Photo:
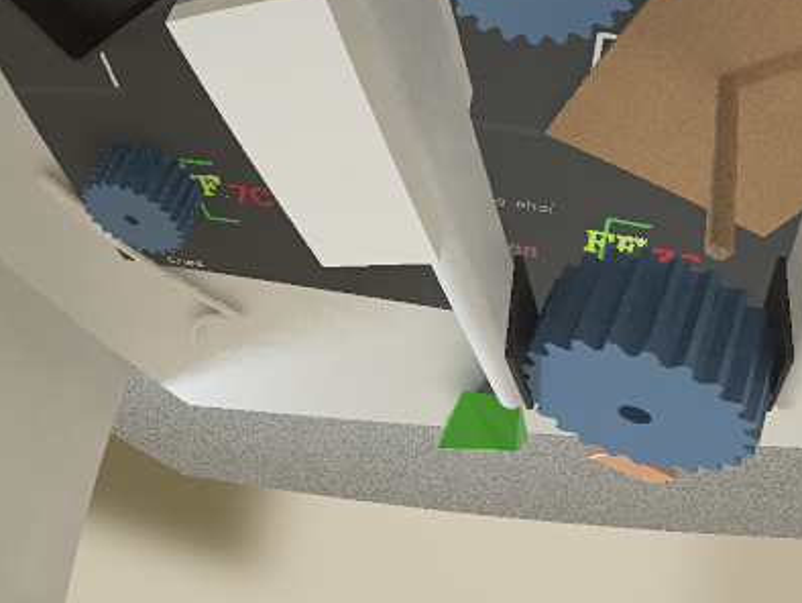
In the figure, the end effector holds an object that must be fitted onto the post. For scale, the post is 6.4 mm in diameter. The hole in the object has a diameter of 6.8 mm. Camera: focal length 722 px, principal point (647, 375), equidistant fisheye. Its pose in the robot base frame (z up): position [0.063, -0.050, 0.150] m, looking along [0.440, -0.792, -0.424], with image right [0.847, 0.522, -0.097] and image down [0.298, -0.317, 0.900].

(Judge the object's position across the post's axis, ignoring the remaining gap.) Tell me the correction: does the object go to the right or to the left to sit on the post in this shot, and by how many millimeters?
To the right, 10 millimeters
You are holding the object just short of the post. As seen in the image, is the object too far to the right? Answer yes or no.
No
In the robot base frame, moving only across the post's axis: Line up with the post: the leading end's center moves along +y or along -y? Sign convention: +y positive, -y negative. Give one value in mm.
+4
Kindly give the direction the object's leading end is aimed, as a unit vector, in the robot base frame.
[0.20, 0.04, -0.98]
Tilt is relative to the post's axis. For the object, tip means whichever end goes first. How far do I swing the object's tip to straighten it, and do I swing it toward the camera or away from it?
4°, toward the camera
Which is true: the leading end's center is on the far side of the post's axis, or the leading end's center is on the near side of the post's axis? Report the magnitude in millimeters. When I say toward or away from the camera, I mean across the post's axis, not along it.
near side, 2 mm
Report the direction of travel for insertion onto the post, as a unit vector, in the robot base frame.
[0.00, 0.00, -1.00]
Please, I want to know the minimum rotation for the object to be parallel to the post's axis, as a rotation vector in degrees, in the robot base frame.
[-2, 11, 0]
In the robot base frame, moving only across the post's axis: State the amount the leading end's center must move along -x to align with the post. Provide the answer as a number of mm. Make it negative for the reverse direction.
-10
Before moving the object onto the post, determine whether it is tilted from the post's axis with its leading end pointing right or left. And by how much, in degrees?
right, 11°
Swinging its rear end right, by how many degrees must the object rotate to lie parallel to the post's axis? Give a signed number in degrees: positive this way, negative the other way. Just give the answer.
+11
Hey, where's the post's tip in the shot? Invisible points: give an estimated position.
(719, 253)
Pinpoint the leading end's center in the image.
(663, 328)
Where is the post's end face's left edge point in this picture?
(708, 252)
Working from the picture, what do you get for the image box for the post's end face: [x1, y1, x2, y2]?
[708, 247, 730, 259]
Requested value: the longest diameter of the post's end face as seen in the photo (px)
22 px
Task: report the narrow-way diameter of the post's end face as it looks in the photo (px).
12 px
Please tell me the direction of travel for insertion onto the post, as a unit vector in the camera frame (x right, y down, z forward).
[0.10, -0.90, 0.42]
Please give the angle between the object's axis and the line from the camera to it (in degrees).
58°
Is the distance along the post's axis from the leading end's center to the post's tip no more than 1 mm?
no
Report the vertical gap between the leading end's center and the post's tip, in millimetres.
21 mm
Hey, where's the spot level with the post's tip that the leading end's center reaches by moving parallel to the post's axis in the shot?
(672, 244)
